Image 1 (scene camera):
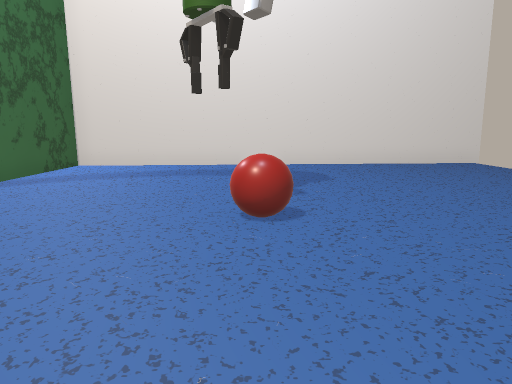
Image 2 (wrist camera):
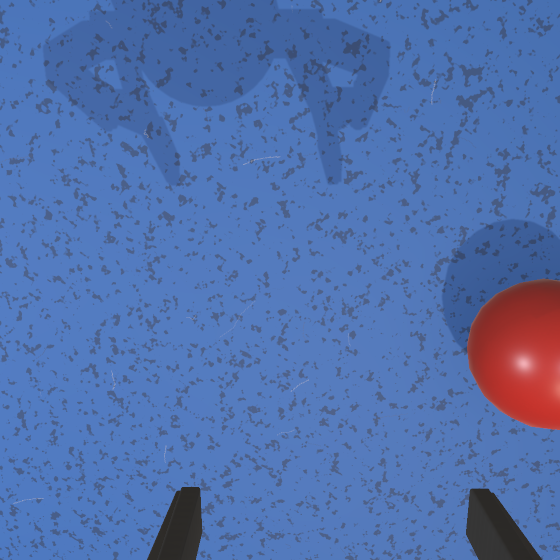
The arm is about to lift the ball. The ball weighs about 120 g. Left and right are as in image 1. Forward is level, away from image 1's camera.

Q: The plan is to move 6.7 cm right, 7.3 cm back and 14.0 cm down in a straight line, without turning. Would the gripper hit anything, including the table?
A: Yes
